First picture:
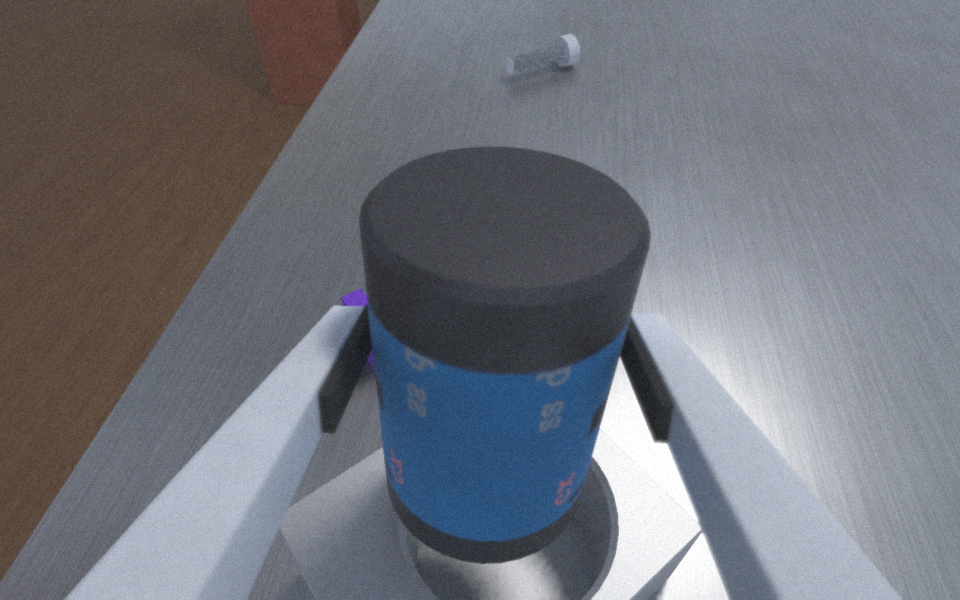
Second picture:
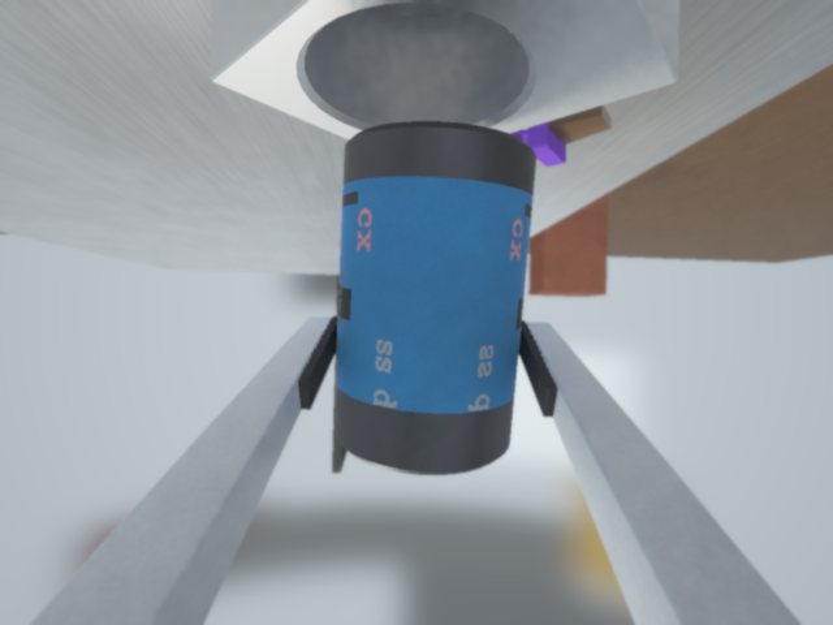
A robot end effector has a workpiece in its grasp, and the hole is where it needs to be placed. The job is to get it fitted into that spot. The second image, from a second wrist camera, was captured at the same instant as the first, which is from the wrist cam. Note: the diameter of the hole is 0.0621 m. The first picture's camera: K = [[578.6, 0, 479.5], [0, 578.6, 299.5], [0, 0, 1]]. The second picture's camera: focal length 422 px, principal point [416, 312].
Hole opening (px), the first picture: [507, 510]
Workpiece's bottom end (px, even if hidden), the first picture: [484, 471]
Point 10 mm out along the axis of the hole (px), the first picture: [508, 496]
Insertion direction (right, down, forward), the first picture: [0.00, 0.68, 0.73]
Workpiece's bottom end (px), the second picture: [440, 150]
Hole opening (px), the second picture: [416, 89]
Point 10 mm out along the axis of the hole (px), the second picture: [415, 124]
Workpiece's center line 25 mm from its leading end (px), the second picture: [434, 236]
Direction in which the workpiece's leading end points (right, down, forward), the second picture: [0.06, -0.99, -0.12]
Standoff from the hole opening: 1.54 cm
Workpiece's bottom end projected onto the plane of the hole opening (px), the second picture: [441, 98]
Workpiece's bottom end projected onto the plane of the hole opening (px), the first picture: [484, 495]
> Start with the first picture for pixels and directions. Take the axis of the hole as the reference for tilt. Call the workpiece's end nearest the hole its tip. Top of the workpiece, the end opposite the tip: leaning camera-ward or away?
Away
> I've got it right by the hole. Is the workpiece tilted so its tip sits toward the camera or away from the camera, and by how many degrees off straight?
Tip toward the camera, 8°
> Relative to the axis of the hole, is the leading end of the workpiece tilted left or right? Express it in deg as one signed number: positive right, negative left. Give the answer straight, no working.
-2
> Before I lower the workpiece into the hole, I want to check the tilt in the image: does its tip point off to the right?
No
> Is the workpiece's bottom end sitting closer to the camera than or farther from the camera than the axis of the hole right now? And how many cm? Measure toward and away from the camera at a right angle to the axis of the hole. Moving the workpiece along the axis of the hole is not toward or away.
0.44 cm farther
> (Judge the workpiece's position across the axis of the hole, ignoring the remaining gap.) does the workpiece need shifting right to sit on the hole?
yes
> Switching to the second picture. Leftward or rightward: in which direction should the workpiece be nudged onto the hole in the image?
Leftward
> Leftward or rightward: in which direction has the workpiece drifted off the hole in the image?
Rightward
